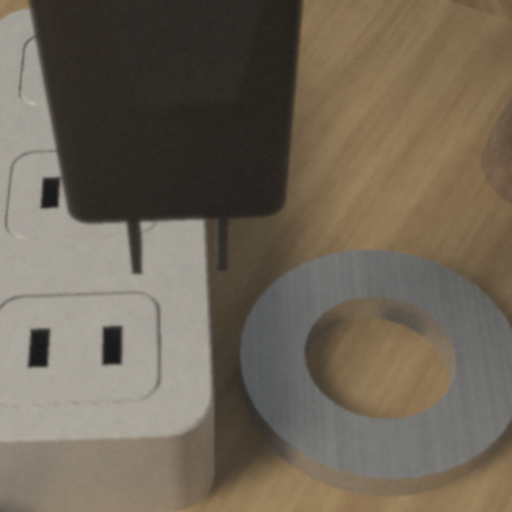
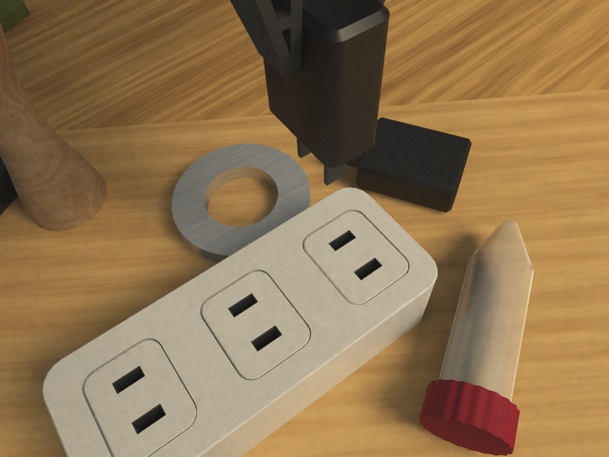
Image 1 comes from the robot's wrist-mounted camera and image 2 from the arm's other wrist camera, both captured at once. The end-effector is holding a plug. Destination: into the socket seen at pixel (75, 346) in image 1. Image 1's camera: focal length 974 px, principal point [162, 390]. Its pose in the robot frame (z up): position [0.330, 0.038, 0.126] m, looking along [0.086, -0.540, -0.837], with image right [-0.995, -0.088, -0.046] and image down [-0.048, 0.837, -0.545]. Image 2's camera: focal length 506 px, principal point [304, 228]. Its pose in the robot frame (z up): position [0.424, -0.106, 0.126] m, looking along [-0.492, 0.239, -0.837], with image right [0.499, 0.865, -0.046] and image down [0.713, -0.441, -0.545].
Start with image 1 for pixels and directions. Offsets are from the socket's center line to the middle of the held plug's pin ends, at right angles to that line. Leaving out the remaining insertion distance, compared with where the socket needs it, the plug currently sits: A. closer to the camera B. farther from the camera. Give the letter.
A
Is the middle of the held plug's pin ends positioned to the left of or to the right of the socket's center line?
Right
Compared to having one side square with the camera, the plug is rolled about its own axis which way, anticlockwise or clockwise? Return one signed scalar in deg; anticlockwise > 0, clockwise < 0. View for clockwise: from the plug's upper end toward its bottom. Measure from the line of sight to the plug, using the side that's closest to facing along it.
-1
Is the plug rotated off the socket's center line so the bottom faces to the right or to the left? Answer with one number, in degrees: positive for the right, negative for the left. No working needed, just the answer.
0
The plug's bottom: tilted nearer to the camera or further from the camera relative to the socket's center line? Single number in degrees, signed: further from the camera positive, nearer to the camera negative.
1
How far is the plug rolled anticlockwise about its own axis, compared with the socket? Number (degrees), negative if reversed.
0
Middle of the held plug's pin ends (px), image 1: [179, 258]
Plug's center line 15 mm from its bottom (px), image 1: [176, 187]
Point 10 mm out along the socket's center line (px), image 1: [68, 311]
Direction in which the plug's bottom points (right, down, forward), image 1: [0.05, 0.53, 0.84]
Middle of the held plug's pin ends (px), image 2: [320, 166]
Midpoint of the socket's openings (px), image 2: [354, 254]
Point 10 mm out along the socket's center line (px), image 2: [356, 237]
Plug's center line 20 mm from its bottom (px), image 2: [320, 114]
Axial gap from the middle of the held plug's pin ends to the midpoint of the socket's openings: 23.7 mm
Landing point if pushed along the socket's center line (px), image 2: [322, 212]
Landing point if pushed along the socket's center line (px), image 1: [183, 348]
